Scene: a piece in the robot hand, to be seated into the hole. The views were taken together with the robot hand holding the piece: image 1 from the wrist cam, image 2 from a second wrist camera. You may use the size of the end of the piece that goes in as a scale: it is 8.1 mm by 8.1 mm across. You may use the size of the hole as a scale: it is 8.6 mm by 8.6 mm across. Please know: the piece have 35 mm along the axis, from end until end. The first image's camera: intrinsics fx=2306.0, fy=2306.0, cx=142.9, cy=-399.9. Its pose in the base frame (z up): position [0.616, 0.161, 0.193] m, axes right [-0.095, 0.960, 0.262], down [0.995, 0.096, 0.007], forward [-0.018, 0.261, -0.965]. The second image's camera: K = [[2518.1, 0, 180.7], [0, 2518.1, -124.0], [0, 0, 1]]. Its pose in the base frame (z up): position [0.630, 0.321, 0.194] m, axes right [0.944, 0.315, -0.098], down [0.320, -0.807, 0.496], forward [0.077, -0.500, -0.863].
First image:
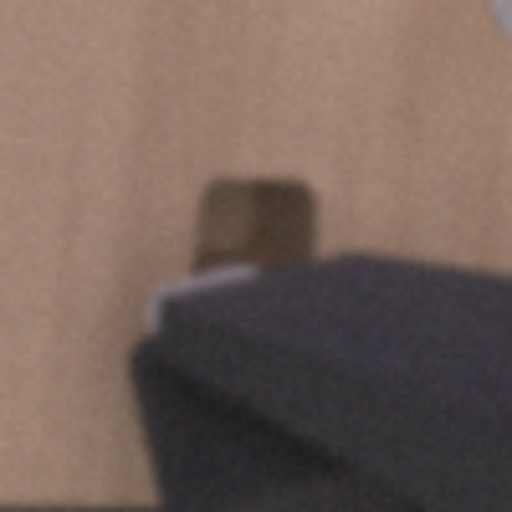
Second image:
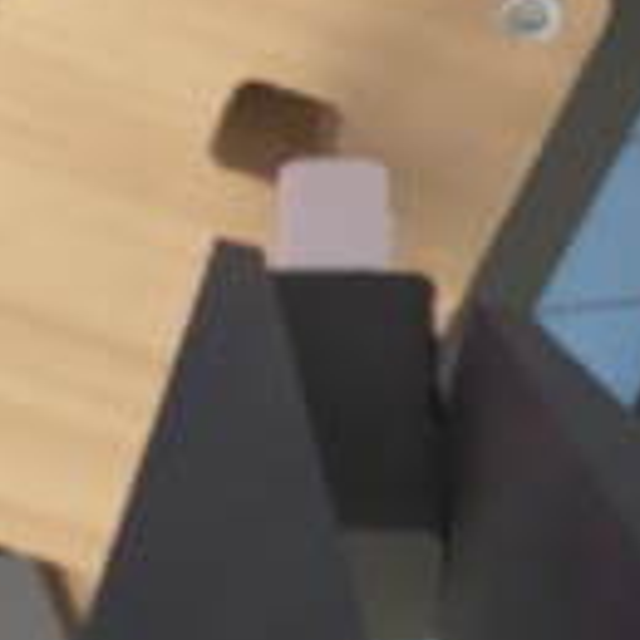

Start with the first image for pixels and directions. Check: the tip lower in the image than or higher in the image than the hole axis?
lower
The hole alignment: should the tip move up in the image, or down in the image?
up
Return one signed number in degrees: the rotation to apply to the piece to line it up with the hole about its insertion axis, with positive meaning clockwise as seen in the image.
20
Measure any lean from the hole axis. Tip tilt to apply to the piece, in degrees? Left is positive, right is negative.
+7°
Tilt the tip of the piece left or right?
Left
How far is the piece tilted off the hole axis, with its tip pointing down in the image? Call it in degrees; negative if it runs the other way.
-5
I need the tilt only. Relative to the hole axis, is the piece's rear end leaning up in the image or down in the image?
down
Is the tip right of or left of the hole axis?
left
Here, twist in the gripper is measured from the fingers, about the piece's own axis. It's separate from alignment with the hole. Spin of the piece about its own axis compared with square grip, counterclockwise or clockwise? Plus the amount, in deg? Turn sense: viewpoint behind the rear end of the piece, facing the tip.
13° counterclockwise
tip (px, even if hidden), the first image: (212, 328)
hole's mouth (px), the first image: (256, 243)
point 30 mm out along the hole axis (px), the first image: (420, 389)
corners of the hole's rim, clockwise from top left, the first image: (203, 178), (321, 183), (309, 306), (190, 303)
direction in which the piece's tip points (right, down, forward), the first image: [-0.14, -0.10, 0.99]
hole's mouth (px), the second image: (276, 137)
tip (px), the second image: (333, 197)
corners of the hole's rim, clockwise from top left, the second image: (240, 74), (350, 111), (310, 198), (202, 162)
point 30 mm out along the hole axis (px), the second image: (245, 411)
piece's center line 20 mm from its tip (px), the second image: (337, 406)
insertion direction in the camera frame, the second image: [0.10, -0.50, 0.86]
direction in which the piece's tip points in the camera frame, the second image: [0.03, -0.62, 0.79]
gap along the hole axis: 1 mm
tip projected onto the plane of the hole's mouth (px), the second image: (333, 190)
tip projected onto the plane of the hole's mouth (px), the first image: (208, 324)
